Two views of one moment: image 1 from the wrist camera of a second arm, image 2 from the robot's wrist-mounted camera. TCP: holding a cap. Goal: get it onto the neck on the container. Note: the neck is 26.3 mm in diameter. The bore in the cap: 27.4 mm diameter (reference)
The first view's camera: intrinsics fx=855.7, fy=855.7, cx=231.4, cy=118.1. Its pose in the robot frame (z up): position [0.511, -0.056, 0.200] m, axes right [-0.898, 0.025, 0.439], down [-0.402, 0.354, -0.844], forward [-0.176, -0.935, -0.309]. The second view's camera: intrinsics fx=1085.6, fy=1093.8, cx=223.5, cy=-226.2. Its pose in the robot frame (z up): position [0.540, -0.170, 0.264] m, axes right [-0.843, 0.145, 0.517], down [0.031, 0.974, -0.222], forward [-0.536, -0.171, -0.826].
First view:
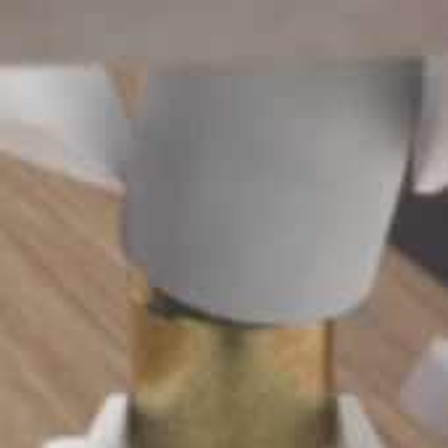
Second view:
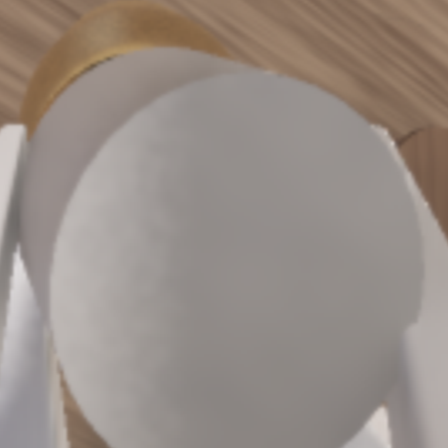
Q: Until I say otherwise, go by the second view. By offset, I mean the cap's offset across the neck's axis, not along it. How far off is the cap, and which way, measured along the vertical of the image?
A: 1.7 mm toward the bottom
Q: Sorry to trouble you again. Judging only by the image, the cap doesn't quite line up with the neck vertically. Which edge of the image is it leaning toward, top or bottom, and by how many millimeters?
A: Bottom, 1.7 mm
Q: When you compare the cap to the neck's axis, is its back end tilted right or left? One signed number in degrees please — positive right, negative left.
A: 10
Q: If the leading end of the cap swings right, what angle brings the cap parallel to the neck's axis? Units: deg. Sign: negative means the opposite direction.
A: 10
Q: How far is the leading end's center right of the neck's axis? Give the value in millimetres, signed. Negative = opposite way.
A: 1.9
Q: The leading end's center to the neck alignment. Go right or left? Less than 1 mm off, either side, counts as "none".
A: Left
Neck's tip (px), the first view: (231,266)
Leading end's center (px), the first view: (245,246)
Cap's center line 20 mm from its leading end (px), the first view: (278,94)
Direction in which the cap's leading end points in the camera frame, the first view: [-0.18, 0.91, 0.38]
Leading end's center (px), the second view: (161,197)
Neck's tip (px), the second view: (142,175)
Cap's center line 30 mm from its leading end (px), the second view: (242,272)
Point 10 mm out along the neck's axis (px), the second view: (145,192)
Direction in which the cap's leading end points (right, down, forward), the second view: [-0.27, 0.17, 0.95]
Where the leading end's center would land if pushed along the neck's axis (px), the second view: (160,191)
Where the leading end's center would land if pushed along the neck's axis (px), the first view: (245,274)
